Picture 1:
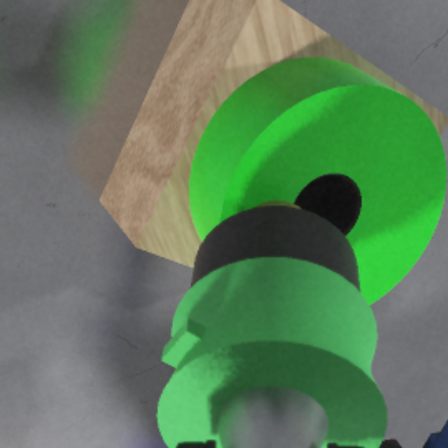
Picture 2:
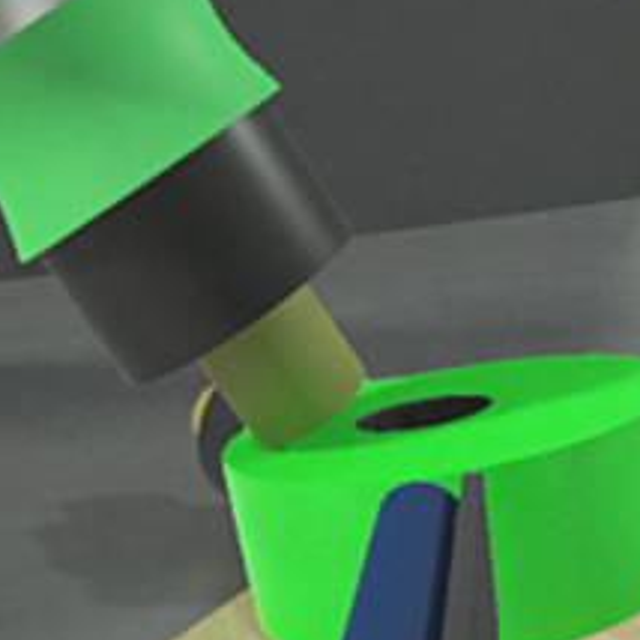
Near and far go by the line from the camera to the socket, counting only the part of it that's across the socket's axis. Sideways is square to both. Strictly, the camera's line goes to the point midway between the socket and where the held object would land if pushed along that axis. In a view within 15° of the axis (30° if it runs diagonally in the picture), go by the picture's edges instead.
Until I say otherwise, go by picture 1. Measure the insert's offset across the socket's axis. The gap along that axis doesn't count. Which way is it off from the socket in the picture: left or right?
Left
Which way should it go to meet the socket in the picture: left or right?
Right
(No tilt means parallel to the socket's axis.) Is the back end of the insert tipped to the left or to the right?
left
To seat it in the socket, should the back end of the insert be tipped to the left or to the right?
right
